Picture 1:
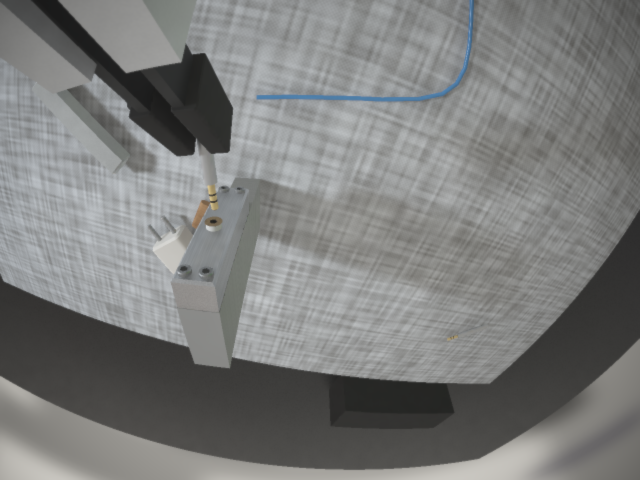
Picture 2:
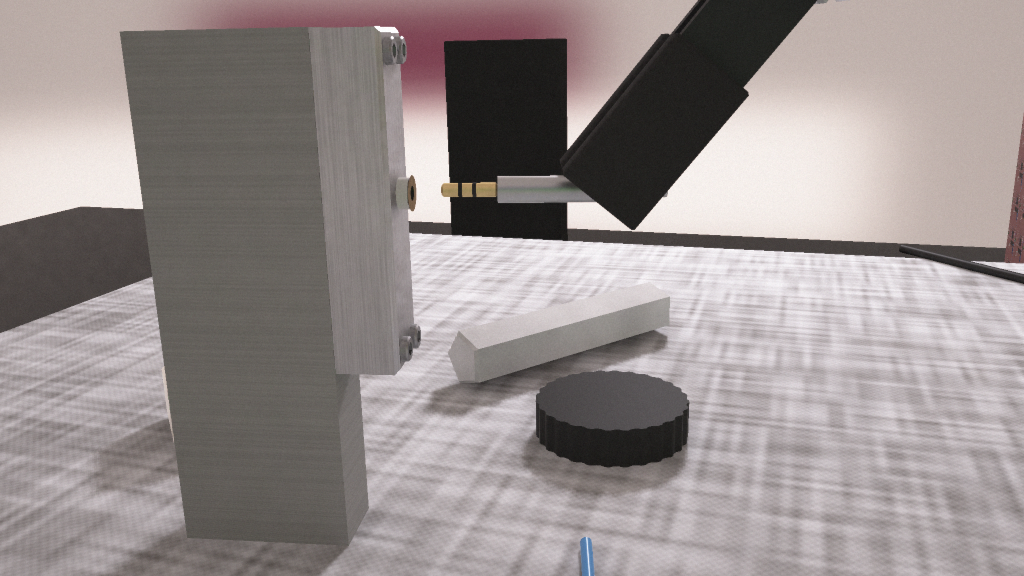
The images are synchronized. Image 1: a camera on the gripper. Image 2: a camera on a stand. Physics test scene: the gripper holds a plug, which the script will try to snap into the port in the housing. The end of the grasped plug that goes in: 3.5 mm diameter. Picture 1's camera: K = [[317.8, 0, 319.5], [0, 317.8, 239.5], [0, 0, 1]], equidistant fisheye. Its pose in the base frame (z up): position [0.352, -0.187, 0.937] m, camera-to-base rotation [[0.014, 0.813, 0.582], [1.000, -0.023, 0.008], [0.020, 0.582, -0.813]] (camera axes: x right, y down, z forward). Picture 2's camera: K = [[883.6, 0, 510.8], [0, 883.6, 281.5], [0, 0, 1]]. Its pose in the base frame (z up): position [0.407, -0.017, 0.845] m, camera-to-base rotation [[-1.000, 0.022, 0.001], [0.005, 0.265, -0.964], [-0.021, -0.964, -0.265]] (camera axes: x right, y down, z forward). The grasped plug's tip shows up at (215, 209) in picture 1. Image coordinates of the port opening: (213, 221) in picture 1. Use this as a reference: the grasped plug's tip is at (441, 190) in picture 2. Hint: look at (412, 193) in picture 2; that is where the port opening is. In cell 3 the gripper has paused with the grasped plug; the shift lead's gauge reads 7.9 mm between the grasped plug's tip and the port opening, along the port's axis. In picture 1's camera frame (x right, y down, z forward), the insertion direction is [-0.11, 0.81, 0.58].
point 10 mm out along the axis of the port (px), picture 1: (212, 203)
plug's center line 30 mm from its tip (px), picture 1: (205, 149)
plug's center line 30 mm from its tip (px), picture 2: (562, 189)
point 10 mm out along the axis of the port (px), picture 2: (451, 193)
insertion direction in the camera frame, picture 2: [-0.99, -0.01, 0.12]
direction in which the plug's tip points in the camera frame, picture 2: [-1.00, 0.01, 0.02]
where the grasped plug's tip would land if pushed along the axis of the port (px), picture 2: (410, 190)
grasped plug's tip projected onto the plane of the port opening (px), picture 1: (216, 222)
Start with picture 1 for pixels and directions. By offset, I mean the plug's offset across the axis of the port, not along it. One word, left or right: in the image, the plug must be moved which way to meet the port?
left
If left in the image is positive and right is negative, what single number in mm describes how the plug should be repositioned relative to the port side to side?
+1 mm
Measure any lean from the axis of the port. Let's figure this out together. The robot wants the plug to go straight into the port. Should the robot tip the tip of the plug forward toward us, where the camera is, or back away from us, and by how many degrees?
Back away from us, 2 degrees.
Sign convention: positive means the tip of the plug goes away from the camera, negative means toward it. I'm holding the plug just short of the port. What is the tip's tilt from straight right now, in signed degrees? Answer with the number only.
-2
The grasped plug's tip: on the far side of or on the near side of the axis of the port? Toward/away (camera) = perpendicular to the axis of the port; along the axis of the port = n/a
near side
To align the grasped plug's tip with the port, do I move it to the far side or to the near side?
far side
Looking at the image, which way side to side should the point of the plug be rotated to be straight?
Left
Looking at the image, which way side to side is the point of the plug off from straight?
Right
